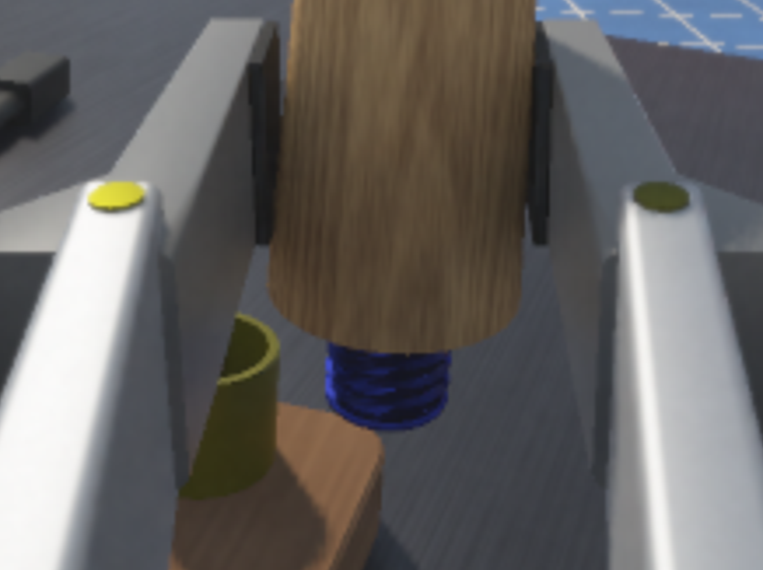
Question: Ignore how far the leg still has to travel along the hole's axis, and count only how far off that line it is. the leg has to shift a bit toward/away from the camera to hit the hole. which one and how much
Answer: away, 12.9 mm
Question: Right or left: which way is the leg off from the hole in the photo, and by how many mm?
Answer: Right, 23.7 mm
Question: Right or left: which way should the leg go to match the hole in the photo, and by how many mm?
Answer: Left, 23.7 mm
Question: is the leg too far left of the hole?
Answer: no
